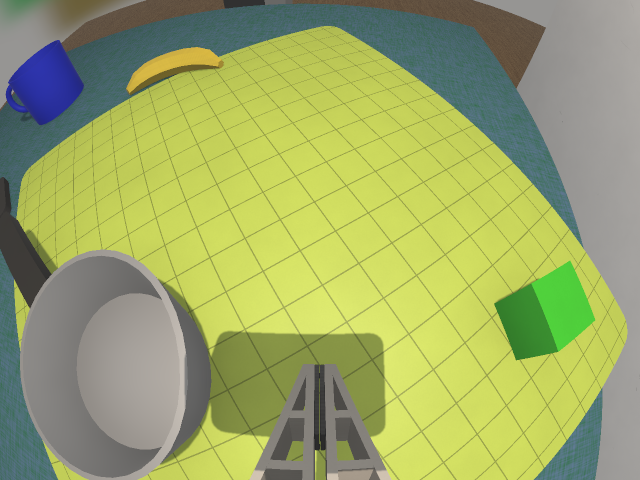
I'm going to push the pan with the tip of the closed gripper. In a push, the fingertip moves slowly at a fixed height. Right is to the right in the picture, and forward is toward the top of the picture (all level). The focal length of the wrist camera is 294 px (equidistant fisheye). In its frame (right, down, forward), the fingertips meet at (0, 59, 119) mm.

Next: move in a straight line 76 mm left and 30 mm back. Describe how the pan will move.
It slides, and turns clockwise by about 20° (seen from above).
